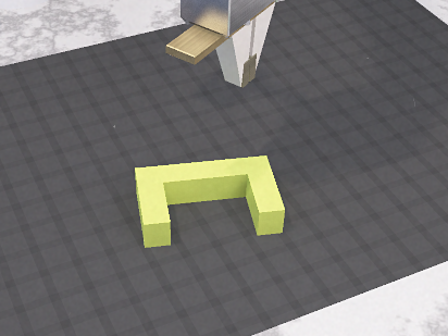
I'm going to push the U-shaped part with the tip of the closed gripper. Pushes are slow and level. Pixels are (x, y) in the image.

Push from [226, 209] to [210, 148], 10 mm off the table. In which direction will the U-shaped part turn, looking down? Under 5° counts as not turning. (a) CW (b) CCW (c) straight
b
